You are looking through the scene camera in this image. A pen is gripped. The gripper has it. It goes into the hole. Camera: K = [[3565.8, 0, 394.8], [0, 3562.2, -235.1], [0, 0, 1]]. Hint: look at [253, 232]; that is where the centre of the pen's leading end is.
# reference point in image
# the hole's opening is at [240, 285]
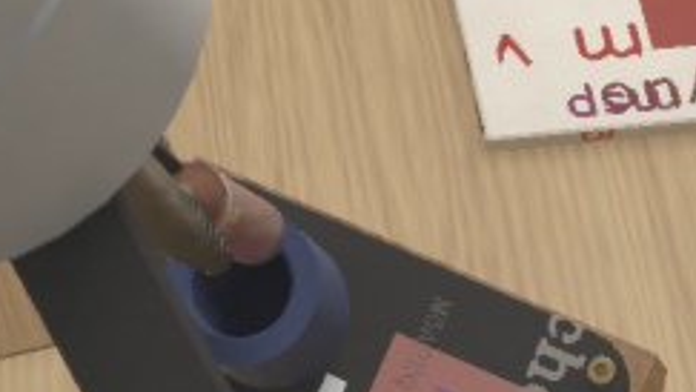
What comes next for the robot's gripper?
Tilt the pen's back end 7.2° left and 8.1° up in the image, pivoting on its leading end. Shift the pen 4.2 mm left and 6.7 mm down in the image. Then push it straight in.
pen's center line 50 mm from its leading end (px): [222, 216]
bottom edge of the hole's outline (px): [239, 336]
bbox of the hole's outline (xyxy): [190, 234, 290, 336]
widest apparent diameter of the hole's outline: 103 px
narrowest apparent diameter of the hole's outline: 98 px
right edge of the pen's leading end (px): [279, 231]
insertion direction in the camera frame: [0.18, 0.31, 0.94]
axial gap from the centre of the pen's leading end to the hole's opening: 9.8 mm
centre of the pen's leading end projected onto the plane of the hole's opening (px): [266, 243]
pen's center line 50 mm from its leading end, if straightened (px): [179, 169]
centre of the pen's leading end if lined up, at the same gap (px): [226, 274]
